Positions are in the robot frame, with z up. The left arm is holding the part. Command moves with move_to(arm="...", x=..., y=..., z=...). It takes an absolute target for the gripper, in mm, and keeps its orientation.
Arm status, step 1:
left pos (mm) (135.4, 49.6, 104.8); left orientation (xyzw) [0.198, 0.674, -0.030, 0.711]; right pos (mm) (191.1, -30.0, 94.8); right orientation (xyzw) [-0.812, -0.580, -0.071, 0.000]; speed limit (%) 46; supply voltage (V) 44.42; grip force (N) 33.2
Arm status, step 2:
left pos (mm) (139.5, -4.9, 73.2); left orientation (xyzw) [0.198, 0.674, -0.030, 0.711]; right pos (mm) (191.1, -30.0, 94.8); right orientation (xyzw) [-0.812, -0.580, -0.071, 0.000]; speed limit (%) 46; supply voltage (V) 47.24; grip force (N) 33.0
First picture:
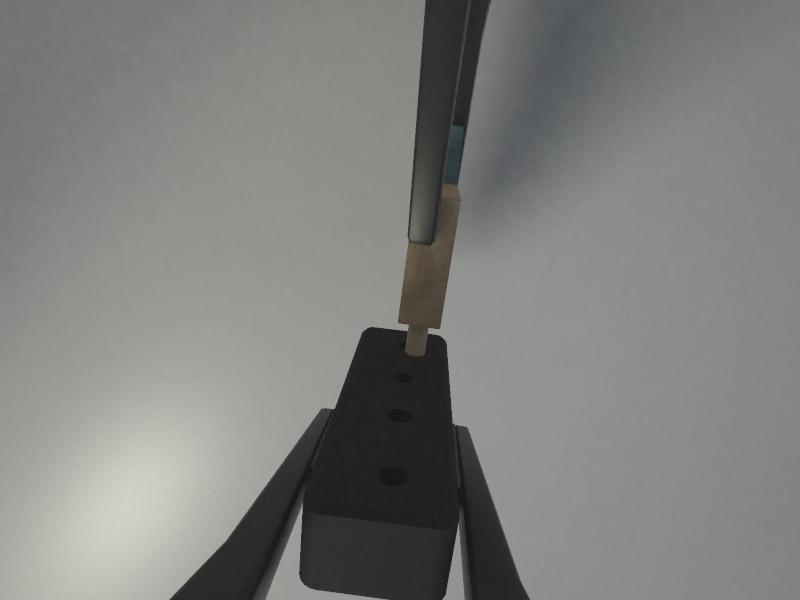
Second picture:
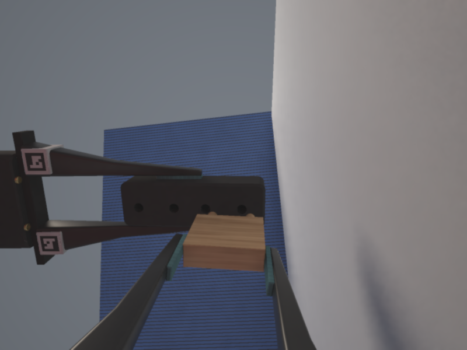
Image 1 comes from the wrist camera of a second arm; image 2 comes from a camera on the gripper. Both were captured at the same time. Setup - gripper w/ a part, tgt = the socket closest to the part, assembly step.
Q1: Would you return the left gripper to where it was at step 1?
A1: move_to(arm="left", x=135.4, y=49.6, z=104.8)

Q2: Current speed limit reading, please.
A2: 46%
